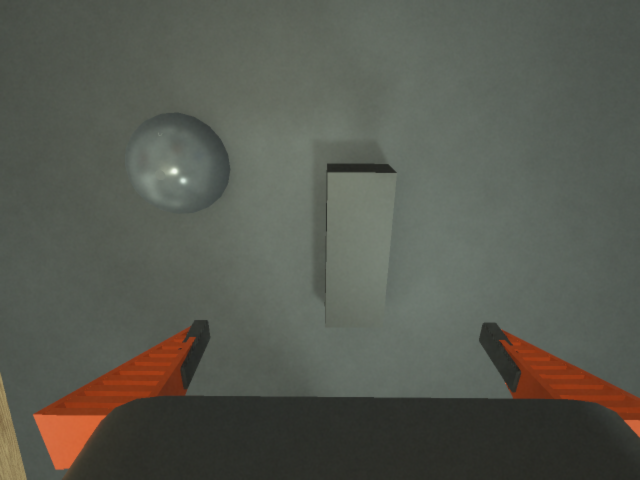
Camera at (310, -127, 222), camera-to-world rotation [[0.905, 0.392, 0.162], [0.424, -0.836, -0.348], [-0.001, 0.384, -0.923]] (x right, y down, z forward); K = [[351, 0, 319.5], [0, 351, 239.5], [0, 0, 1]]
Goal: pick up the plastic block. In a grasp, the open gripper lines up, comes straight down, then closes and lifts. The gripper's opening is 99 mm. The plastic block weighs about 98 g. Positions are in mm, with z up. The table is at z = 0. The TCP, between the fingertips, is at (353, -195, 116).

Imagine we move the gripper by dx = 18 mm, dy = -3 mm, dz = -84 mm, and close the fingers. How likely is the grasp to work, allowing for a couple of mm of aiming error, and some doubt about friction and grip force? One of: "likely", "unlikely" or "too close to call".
unlikely

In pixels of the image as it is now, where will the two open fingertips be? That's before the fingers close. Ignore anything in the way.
(278, 256) and (443, 258)

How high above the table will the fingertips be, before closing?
32 mm
